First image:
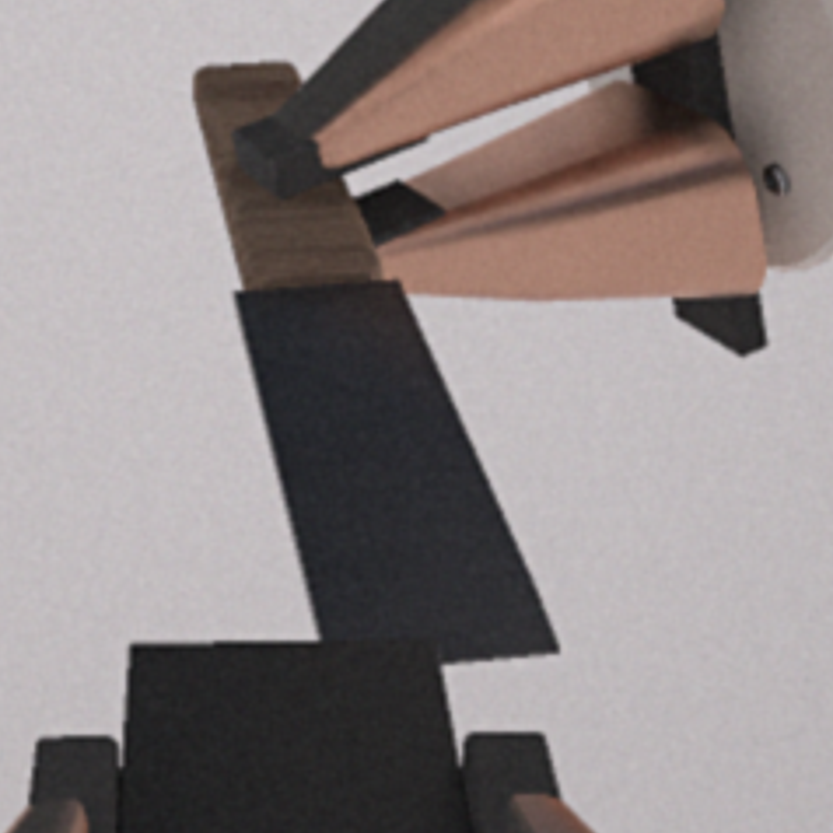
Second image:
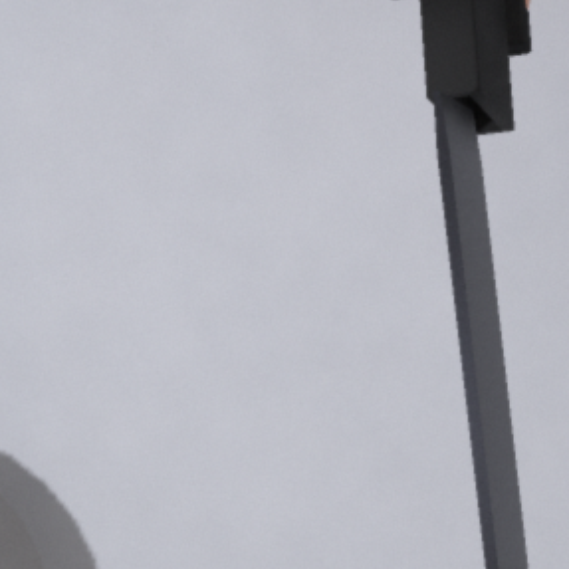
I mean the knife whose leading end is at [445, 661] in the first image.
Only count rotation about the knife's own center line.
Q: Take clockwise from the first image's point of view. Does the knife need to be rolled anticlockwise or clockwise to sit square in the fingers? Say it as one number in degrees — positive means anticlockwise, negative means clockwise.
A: 12.4

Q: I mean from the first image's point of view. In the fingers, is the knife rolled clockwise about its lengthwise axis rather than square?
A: Yes
